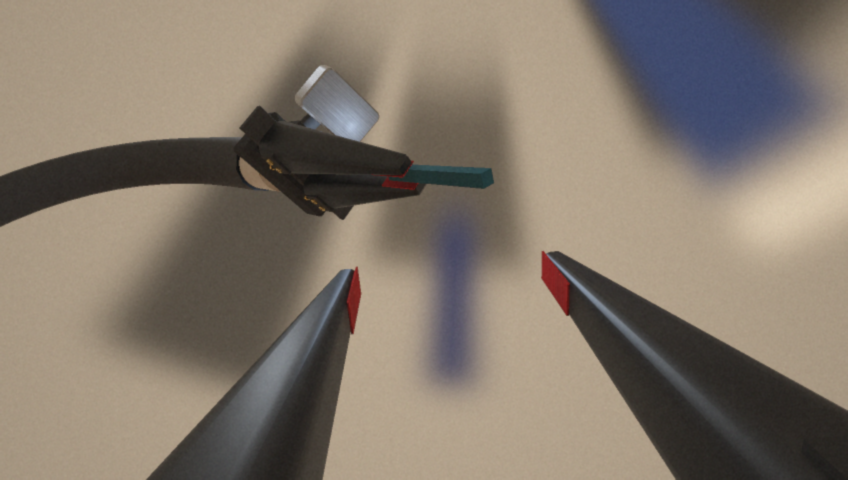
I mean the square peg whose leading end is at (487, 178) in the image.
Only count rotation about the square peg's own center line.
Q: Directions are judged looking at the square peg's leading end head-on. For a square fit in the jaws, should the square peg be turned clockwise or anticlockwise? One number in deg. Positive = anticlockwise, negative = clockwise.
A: 29.2
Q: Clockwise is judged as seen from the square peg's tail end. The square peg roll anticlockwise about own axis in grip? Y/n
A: Yes
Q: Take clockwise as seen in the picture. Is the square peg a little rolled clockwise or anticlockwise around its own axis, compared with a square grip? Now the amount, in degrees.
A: Clockwise, 29.2°
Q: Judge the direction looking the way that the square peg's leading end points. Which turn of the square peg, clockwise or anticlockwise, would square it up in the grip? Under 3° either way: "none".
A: Clockwise
